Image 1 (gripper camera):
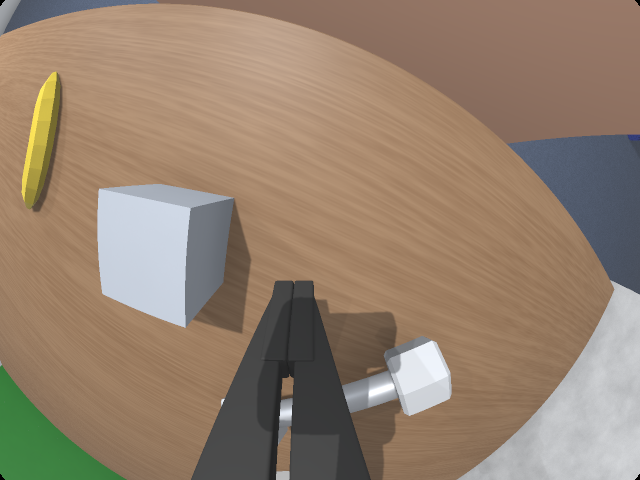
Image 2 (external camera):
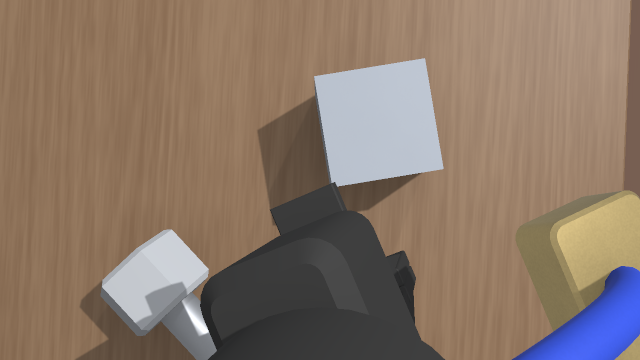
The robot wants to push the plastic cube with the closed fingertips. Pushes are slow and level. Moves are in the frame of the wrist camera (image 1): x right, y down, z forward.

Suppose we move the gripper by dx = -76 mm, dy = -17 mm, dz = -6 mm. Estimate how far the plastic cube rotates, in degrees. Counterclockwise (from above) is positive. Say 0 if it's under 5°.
0

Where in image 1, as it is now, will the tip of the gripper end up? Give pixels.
(151, 252)

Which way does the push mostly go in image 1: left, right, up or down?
left
